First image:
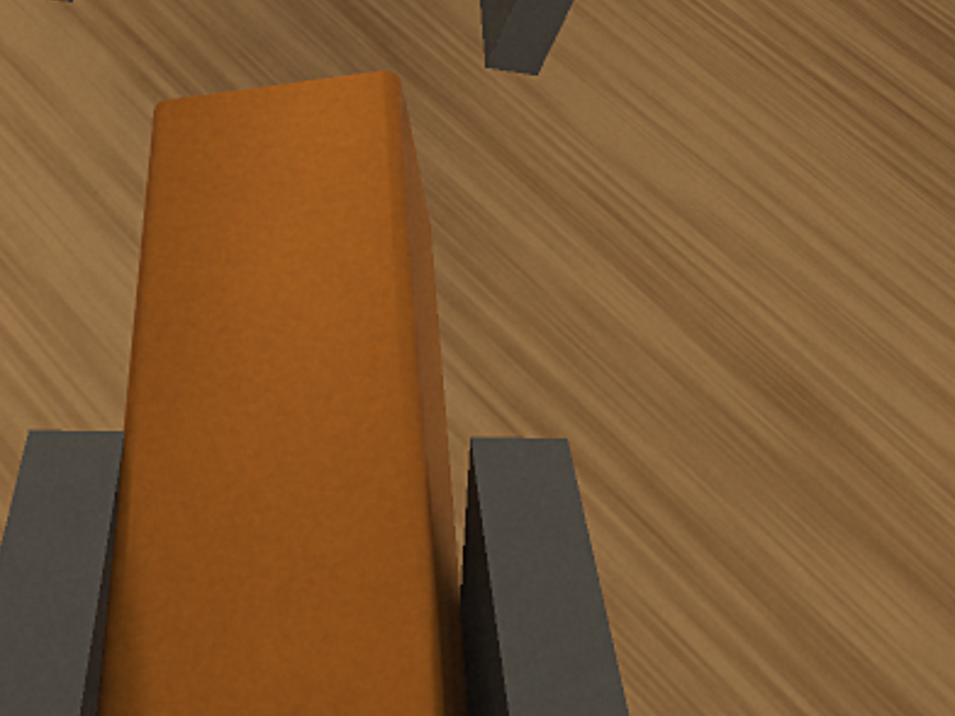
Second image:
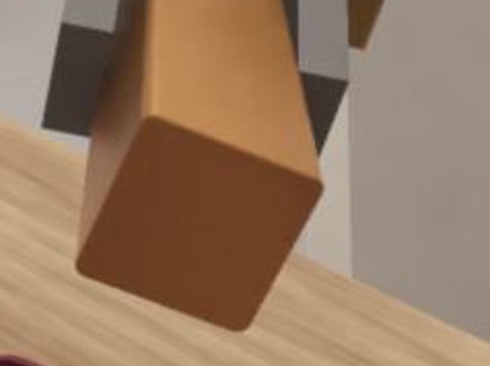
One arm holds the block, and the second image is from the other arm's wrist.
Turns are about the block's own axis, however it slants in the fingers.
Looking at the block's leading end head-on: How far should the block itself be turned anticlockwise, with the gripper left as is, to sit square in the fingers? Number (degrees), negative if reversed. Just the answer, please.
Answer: 11
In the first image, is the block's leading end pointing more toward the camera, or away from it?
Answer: Away
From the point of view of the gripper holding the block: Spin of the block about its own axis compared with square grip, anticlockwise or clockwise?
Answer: Anticlockwise
